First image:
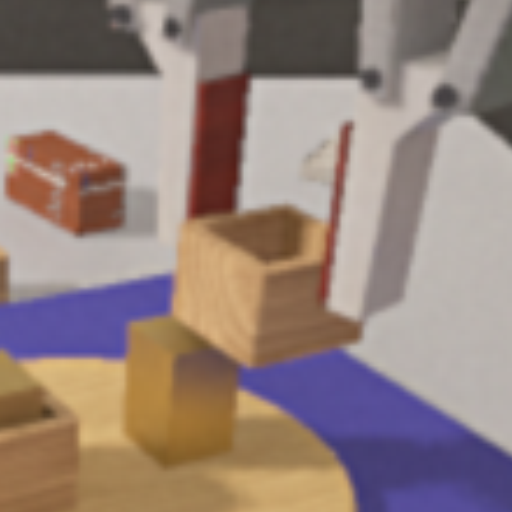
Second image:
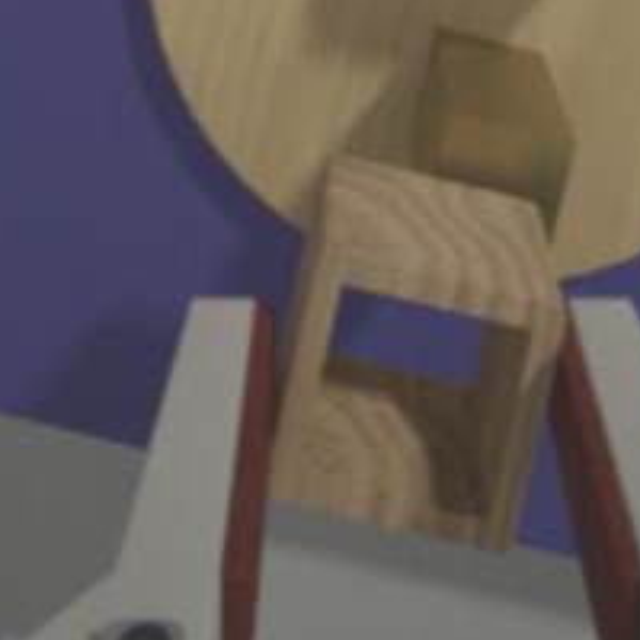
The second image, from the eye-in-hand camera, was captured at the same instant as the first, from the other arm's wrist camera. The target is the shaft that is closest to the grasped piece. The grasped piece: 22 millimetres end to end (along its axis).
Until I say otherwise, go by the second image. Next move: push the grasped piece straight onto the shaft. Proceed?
No. Shift the grasped piece 14 mm right and 10 mm to the near side. Then guide it straight on.
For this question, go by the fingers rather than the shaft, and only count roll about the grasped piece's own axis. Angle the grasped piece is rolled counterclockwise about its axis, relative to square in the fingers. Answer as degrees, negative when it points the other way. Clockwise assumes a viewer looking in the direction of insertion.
-13
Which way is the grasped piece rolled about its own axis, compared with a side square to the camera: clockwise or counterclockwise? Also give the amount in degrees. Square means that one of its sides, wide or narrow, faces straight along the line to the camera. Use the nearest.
clockwise, 16 degrees
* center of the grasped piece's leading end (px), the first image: [265, 327]
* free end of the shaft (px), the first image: [185, 331]
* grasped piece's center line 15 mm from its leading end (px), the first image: [273, 264]
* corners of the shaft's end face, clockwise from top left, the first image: [128, 322], [196, 308], [243, 339], [173, 355]
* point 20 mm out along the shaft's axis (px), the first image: [192, 246]
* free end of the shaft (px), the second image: [498, 190]
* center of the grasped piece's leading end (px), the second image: [408, 283]
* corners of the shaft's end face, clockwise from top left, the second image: [450, 111], [577, 143], [545, 269], [418, 237]
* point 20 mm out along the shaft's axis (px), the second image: [519, 284]
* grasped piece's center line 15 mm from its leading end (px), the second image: [412, 362]
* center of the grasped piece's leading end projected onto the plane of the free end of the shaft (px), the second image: [407, 273]
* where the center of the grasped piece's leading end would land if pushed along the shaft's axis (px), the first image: [264, 336]
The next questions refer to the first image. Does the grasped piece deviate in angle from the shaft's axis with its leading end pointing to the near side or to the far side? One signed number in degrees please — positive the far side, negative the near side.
0
